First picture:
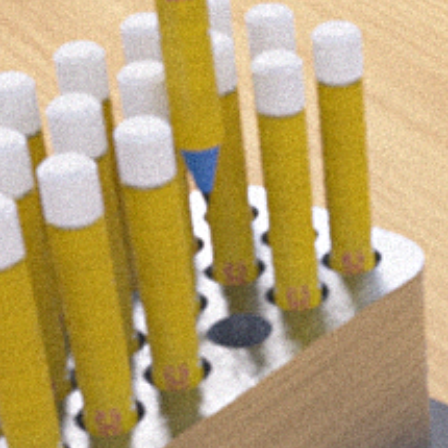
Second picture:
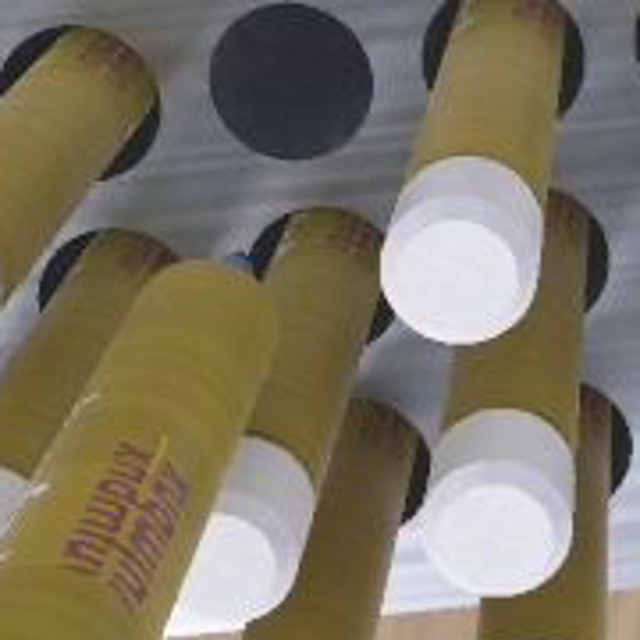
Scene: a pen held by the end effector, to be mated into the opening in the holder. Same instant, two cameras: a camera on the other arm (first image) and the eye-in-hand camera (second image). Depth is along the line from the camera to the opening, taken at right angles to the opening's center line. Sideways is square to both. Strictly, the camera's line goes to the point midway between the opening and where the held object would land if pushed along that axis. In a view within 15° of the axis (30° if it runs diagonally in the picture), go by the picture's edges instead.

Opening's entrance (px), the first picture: (239, 331)
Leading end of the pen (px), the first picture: (206, 204)
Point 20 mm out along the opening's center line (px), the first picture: (227, 227)
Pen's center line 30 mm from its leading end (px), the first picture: (184, 31)
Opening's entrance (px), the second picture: (291, 82)
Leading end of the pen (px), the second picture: (240, 257)
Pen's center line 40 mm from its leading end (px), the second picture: (92, 559)
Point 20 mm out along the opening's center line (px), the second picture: (244, 167)
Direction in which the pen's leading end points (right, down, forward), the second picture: [-0.03, -0.33, 0.94]
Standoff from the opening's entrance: 22.4 mm
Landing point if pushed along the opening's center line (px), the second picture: (292, 151)
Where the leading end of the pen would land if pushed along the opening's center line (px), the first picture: (221, 320)
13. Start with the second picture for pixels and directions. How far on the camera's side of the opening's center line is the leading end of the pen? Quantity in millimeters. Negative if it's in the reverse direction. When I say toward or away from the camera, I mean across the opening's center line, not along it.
-4.5
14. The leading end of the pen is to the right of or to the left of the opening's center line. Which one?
Right
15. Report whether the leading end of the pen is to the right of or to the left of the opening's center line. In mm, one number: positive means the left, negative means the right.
-2.3
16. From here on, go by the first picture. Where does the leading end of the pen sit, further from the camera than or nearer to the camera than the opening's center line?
Further
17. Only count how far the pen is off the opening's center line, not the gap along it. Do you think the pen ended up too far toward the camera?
No
